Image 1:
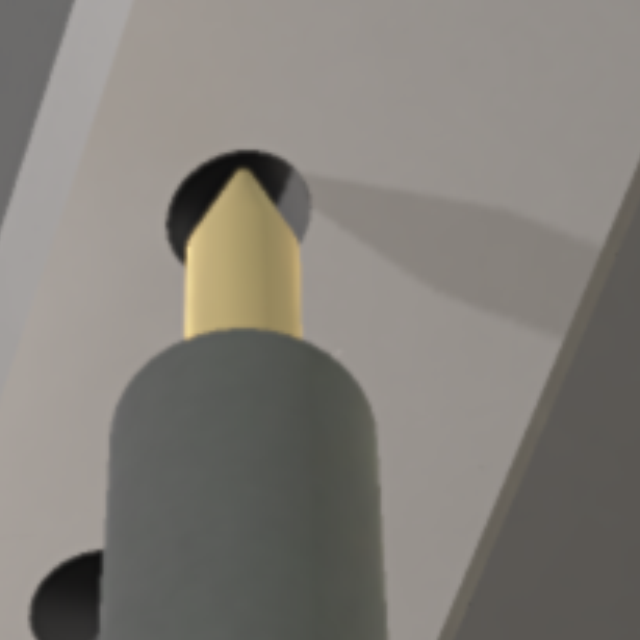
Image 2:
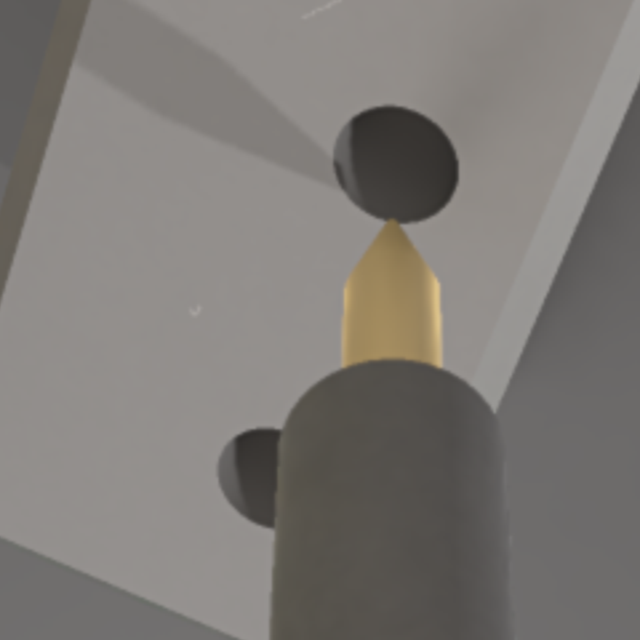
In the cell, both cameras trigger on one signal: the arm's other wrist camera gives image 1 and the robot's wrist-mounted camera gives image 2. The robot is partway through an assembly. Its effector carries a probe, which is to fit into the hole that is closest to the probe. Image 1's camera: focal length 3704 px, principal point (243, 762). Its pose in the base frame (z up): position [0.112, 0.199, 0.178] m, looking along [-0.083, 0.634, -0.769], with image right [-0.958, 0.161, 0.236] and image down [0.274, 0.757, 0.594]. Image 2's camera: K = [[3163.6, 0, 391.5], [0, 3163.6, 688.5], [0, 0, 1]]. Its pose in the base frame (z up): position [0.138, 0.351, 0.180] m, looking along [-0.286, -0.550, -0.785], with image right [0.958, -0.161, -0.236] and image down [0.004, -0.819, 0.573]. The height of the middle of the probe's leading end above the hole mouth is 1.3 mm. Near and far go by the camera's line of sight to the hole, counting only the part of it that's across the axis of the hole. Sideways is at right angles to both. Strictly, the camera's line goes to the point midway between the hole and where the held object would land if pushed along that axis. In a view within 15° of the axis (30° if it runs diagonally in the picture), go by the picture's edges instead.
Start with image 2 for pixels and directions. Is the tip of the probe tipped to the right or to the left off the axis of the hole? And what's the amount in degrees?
13° left
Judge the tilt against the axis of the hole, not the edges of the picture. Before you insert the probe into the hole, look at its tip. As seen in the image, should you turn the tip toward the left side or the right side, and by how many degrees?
The right side, 13 degrees
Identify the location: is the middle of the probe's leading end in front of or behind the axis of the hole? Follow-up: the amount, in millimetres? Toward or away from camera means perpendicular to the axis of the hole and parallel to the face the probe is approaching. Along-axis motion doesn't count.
2 mm behind
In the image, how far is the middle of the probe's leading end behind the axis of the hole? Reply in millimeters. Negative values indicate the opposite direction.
2
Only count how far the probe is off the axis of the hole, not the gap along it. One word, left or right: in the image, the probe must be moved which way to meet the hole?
left
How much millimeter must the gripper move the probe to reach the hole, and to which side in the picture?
1 mm to the left
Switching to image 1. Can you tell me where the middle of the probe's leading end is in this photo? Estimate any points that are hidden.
(243, 176)
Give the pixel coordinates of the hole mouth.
(238, 217)
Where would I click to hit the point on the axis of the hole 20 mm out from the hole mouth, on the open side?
(357, 458)
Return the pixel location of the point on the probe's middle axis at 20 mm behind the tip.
(243, 419)
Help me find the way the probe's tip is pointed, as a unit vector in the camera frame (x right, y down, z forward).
[0.00, -0.60, 0.80]
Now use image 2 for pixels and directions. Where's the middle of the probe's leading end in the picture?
(391, 225)
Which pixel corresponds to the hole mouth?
(395, 165)
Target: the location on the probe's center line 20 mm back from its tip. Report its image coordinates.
(391, 435)
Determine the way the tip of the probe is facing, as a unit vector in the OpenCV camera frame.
[0.00, -0.60, 0.80]
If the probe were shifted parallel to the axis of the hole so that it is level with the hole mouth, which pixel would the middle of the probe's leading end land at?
(398, 213)
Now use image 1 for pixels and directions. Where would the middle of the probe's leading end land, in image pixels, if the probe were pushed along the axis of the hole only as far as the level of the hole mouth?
(236, 162)
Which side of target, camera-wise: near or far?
Near.
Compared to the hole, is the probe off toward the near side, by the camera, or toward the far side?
Toward the near side, 3 mm.
